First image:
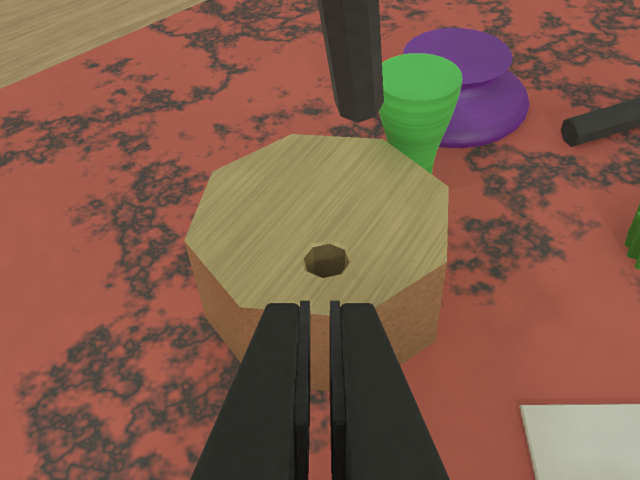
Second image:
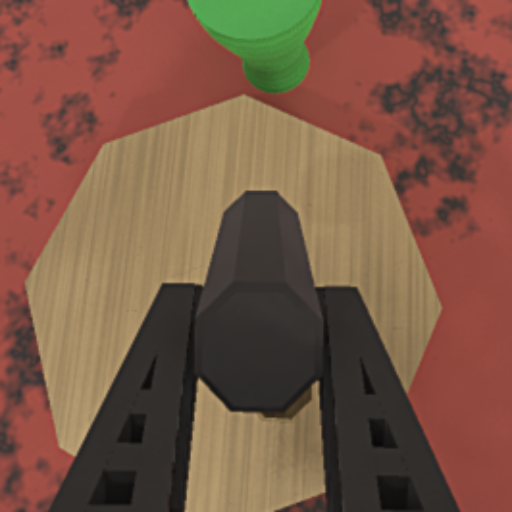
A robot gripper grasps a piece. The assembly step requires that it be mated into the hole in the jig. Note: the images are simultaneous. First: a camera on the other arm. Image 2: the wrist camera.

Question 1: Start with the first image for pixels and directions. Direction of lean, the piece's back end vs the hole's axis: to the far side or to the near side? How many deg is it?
Near side, 22°
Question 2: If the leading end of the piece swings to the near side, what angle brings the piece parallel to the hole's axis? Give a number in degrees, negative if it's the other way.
22
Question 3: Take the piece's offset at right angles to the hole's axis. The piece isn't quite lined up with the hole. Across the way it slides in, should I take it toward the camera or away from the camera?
toward
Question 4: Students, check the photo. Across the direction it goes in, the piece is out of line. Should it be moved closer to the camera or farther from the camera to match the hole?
Closer
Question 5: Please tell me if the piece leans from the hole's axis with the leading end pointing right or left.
Right
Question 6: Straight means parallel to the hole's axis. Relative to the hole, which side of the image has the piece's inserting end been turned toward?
Right
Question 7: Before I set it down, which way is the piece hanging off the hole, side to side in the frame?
Right
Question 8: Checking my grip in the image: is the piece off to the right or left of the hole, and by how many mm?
Right, 12.3 mm
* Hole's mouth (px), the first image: (326, 258)
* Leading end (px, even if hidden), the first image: (359, 103)
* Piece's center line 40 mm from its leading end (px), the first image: (349, 15)
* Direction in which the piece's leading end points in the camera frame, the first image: [0.12, 0.37, 0.92]
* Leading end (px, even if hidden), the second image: (260, 227)
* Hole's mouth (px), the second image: (279, 382)
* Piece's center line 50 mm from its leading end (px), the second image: (259, 290)
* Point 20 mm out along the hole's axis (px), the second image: (270, 377)
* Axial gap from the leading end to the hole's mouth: 47.4 mm
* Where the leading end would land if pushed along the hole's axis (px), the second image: (282, 268)
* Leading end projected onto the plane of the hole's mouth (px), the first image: (359, 212)
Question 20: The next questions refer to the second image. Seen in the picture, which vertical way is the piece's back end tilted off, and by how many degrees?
Down, 21°
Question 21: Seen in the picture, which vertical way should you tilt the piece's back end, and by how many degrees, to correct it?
Up, 21°
